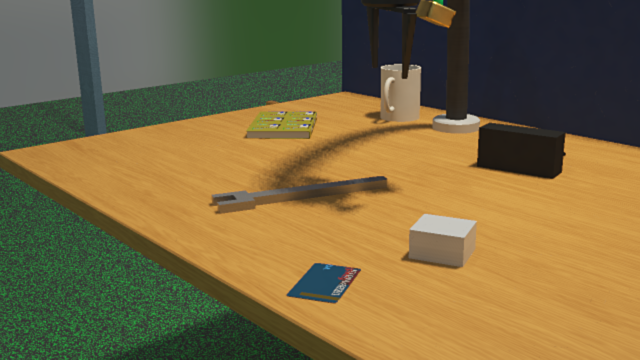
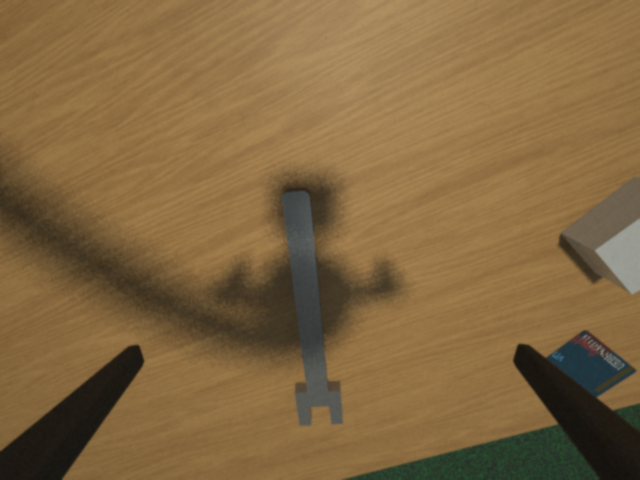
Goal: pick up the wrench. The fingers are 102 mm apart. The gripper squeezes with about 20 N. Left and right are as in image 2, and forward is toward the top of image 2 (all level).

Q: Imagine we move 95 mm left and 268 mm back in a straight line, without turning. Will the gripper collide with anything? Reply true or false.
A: false
